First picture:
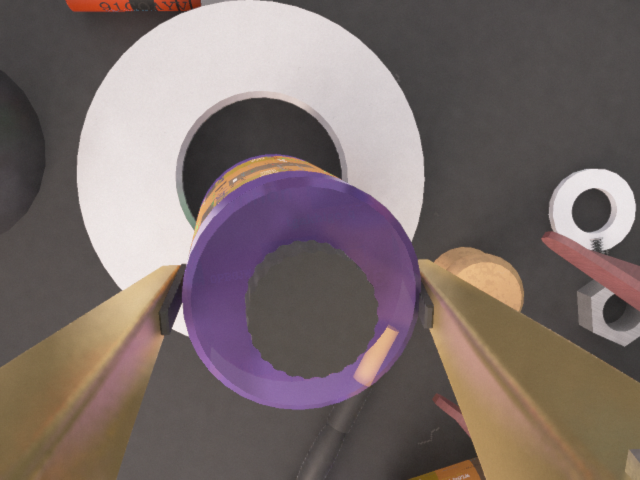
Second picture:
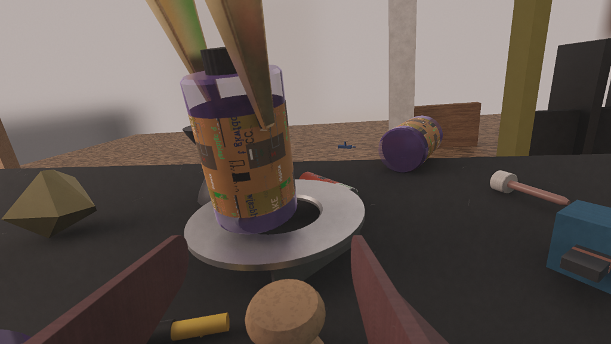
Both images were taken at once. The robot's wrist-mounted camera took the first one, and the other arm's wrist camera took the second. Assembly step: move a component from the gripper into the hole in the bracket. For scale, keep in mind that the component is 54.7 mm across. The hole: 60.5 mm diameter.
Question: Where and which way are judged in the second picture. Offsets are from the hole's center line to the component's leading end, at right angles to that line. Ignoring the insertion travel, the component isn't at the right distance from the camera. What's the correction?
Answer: Move it farther from the camera.
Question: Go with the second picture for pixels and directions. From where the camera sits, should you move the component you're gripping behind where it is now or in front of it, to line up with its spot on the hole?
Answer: Behind
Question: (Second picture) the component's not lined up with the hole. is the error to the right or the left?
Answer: to the left
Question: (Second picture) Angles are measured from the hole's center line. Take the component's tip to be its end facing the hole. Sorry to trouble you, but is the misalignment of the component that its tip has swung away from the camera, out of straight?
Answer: Yes
